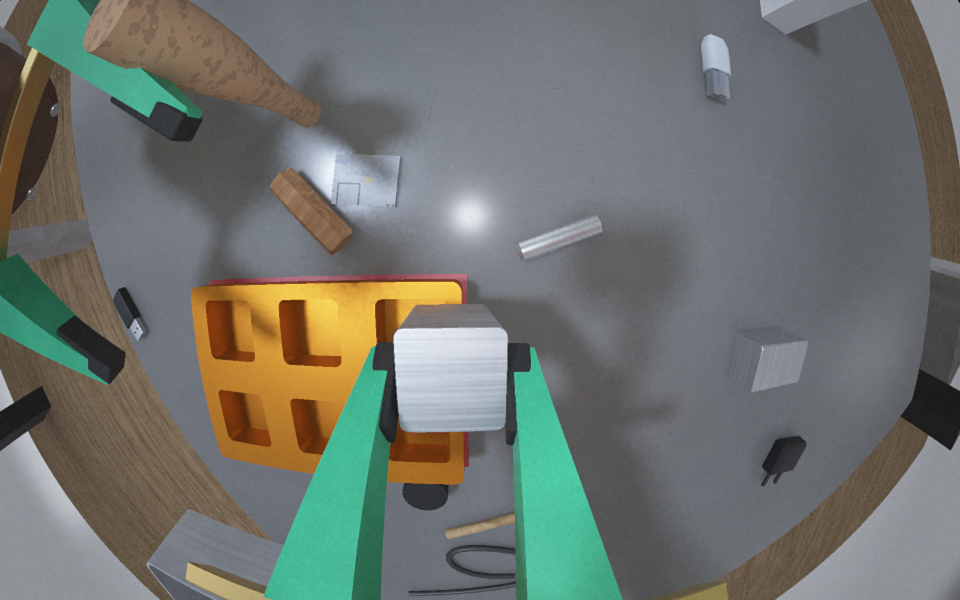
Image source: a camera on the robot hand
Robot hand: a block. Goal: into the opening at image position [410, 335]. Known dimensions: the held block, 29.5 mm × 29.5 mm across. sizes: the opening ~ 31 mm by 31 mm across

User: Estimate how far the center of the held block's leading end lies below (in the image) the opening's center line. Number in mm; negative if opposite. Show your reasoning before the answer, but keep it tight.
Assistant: Tip at (450, 340), opening at (410, 335)
Gap along the axis ≈ 10.0 mm
Pushed straight in, it lands at (451, 335)
Its miss has a component of 0.2 px down in the image
Scale that way ≈ 2.29 px/mm
Offset = 0.2 / 2.29 = 0.1 mm
Final answer: 0.1

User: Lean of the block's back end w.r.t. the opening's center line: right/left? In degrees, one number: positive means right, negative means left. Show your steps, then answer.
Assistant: Tip at (450, 340)
30 mm back along its center line: (450, 362)
If it were straight, that would be at (445, 363)
The difference has a component of 5.7 px right
At about 3.19 px/mm, that's 5.7 / 3.19 = 1.8 mm
Its back end leans asin(1.8 / 30) = 3° that way, so its tip points left
Final answer: 3
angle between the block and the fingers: 41°
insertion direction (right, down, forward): [-0.03, -0.13, 0.99]
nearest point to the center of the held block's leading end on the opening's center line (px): (406, 340)
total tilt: 3°
